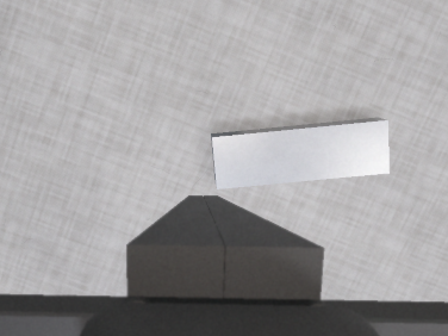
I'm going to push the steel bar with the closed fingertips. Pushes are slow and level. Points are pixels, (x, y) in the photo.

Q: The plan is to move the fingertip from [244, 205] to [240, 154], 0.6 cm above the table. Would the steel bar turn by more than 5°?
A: Yes
